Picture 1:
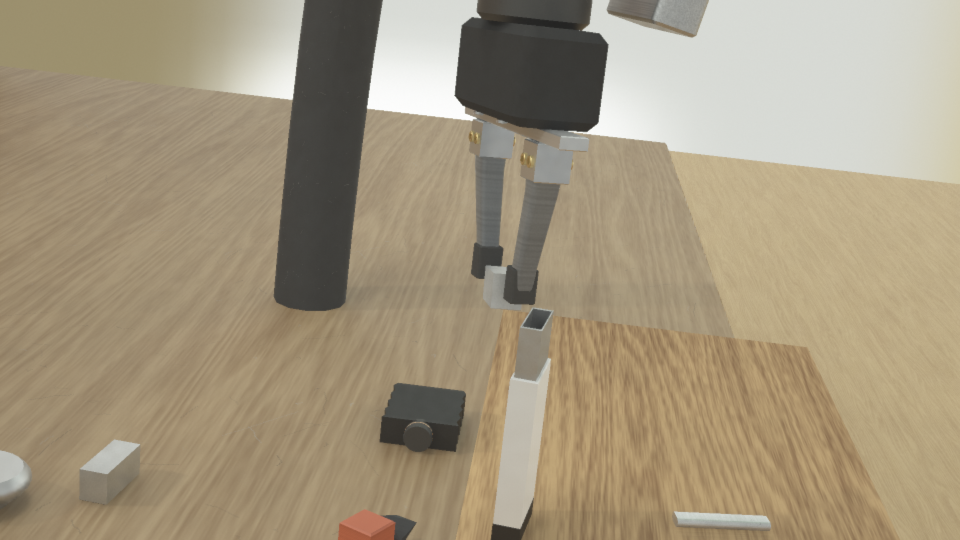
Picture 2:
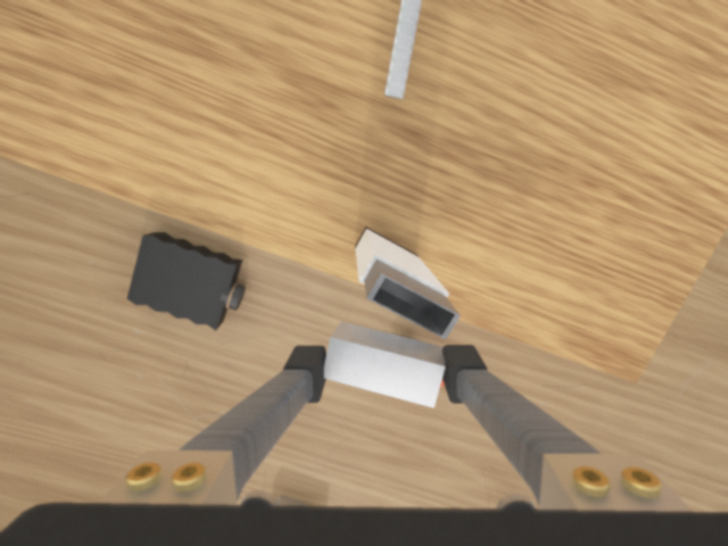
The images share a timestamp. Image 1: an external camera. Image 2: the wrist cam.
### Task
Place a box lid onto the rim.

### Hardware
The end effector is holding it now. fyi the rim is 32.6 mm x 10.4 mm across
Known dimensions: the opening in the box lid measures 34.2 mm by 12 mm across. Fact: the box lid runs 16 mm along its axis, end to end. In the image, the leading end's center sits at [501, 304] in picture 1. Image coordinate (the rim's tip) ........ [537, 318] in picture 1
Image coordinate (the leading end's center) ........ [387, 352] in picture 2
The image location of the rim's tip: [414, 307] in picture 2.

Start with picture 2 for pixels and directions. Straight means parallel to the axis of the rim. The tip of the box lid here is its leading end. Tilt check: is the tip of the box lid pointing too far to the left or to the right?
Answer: right

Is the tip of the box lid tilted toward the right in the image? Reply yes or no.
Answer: yes

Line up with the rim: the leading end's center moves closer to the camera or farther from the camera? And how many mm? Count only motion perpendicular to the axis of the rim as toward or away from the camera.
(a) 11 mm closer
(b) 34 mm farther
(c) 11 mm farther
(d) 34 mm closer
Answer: a

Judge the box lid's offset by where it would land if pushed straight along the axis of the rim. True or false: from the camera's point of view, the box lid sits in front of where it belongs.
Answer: False

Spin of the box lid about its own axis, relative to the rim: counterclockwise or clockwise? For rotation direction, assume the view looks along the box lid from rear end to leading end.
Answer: counterclockwise

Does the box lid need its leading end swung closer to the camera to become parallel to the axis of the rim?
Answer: yes

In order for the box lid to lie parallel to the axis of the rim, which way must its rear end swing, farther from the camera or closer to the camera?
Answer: farther

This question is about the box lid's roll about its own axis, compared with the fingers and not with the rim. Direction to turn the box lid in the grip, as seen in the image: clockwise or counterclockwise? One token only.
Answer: counterclockwise

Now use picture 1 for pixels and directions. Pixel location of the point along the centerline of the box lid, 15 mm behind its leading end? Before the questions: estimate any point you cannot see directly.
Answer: [504, 273]

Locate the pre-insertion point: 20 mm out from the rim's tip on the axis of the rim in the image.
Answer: [542, 278]

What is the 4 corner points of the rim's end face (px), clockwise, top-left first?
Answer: [532, 307], [553, 310], [542, 331], [519, 327]

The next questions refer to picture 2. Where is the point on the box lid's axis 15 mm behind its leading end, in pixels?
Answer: [382, 370]

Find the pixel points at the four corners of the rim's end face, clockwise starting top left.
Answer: [381, 273], [460, 315], [445, 339], [366, 298]

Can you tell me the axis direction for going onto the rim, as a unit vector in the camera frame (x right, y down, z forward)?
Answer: [-0.04, -0.24, 0.97]

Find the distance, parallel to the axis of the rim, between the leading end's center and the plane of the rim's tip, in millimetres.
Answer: 4 mm

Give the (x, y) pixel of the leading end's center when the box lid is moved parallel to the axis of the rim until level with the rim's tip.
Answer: [386, 347]

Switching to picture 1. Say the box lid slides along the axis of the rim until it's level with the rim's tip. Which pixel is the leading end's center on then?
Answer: [500, 311]

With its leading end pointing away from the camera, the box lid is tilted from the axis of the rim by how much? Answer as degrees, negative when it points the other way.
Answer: -11.2

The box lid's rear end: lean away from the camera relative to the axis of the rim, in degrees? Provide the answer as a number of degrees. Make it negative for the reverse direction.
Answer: 11.2
